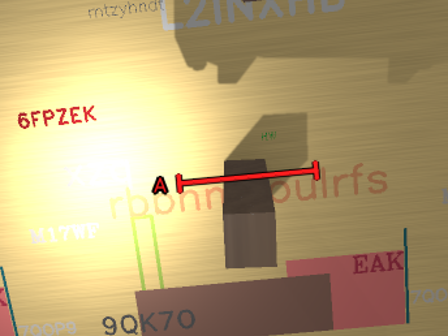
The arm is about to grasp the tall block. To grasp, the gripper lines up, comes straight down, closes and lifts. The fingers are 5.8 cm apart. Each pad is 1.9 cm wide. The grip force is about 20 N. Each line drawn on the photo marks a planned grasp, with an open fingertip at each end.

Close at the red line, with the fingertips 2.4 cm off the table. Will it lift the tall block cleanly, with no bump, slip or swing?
Yes
